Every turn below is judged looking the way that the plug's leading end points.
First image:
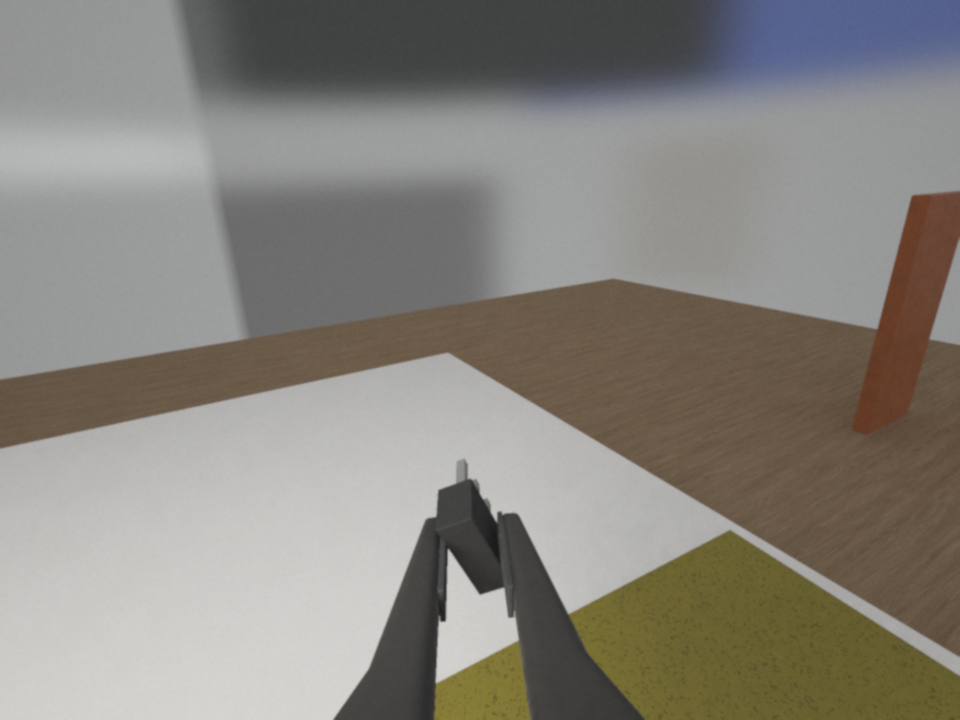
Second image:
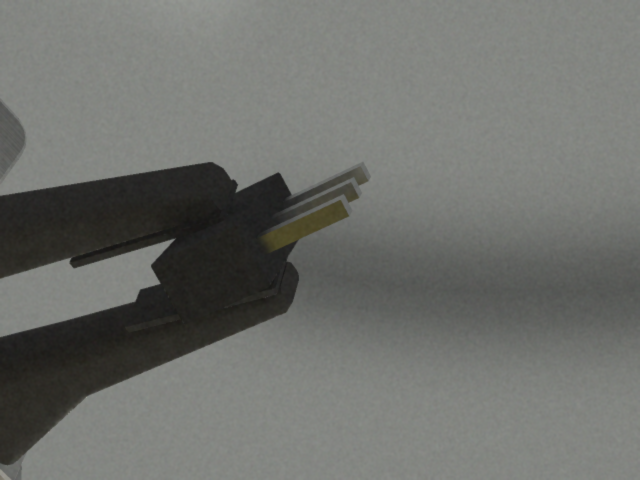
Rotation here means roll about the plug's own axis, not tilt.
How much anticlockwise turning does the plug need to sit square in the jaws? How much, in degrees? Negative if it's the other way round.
-22
